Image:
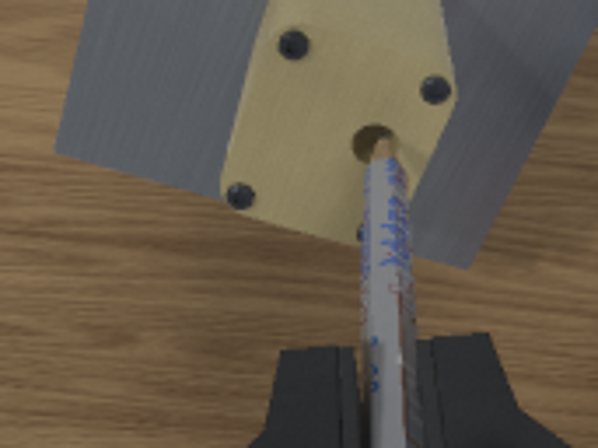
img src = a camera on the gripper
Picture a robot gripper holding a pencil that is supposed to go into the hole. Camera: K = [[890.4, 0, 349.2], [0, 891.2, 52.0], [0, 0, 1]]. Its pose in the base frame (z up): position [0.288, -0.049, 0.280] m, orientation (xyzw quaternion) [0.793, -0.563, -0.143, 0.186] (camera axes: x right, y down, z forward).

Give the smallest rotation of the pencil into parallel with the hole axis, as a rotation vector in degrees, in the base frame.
[0, 0, 0]
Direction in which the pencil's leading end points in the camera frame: [0.02, -0.46, 0.89]
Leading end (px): [383, 133]
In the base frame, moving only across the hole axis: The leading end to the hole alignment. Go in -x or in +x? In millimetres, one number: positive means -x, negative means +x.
5
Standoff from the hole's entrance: 3 mm
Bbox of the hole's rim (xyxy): [351, 124, 399, 165]
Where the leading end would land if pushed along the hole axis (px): [383, 126]
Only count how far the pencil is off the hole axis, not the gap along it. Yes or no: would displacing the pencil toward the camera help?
No
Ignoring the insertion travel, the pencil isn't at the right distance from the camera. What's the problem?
It's too close to the camera.
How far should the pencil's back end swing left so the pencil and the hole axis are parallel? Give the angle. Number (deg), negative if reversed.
0
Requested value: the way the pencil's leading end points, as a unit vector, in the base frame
[0.00, 0.00, -1.00]
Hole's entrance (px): [375, 145]
